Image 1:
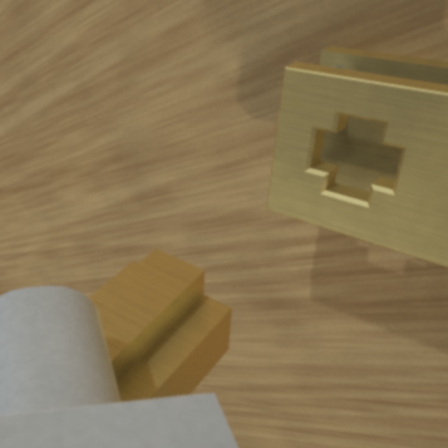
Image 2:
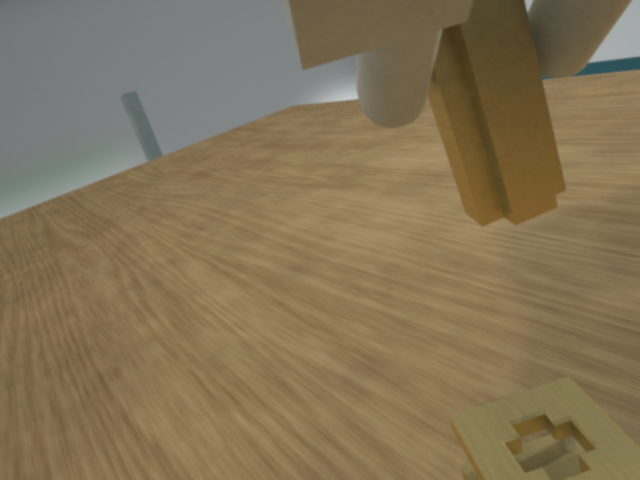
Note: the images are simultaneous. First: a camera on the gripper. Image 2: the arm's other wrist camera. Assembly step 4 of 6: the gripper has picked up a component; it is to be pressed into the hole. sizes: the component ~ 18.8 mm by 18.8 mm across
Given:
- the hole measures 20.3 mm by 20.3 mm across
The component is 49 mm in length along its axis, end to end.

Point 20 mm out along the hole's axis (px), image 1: x=318, y=187
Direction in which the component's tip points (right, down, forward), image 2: [0.39, 0.84, 0.38]
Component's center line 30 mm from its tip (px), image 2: x=477, y=67
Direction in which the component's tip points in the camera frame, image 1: [0.65, -0.48, 0.59]

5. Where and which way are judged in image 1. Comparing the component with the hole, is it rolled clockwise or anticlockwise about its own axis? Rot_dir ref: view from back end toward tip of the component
Clockwise
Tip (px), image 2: x=513, y=202

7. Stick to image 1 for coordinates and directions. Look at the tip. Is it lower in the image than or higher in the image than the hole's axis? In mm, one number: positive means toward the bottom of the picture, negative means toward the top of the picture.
+1

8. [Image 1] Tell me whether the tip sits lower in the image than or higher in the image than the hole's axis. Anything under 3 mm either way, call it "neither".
neither
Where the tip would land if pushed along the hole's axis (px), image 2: x=544, y=444
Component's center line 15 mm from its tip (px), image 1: x=121, y=360

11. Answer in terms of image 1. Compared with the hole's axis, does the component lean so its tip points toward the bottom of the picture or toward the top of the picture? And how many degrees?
Up, 7°

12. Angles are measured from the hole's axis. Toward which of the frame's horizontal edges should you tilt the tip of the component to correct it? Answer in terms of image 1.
Toward the bottom edge
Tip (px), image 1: x=179, y=303
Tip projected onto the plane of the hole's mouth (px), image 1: x=350, y=163
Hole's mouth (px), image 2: x=548, y=443
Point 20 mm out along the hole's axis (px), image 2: x=541, y=388
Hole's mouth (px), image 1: x=352, y=159
